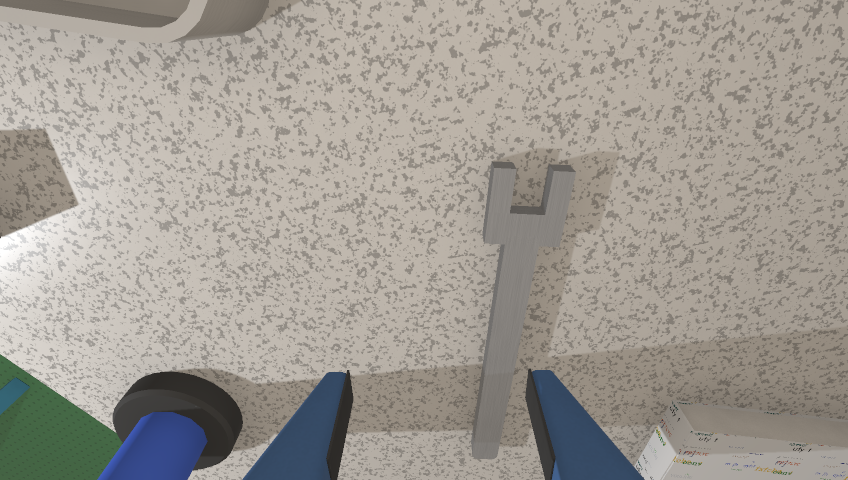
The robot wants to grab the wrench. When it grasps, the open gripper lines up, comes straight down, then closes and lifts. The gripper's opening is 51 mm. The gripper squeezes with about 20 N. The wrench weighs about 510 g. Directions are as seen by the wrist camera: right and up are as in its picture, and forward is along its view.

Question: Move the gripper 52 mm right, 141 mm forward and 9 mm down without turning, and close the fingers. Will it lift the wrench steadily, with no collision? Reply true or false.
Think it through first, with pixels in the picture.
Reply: Open fingertips: (474, 322) and (556, 321)
Their height above the table: 22 mm
Way in: clear.
Between the pads: nothing. They close 10 mm short of it.
Answer: false
